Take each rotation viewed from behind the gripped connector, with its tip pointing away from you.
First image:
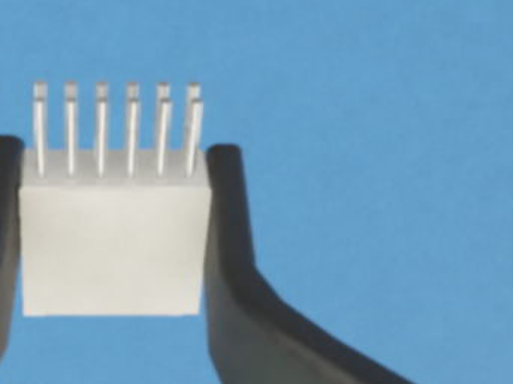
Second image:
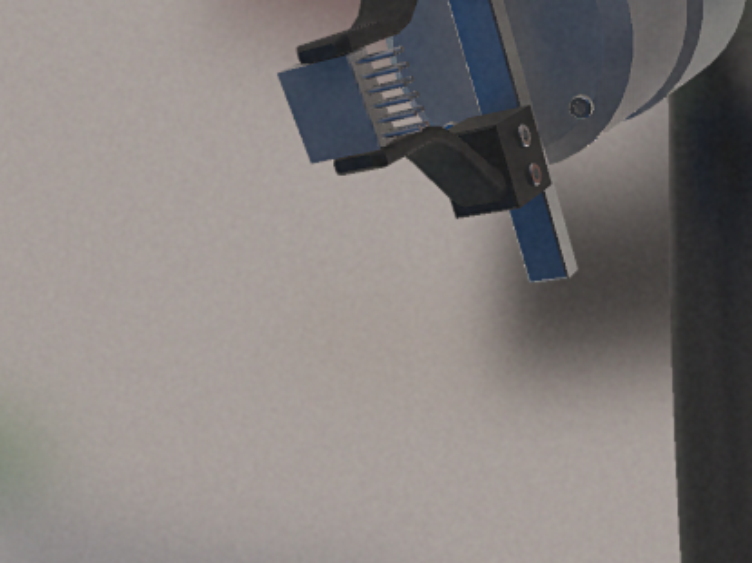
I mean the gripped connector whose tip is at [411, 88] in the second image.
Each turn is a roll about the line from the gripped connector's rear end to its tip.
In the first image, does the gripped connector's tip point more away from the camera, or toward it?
toward

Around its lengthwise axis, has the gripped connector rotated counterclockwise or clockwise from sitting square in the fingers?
clockwise

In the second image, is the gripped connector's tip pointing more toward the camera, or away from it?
toward
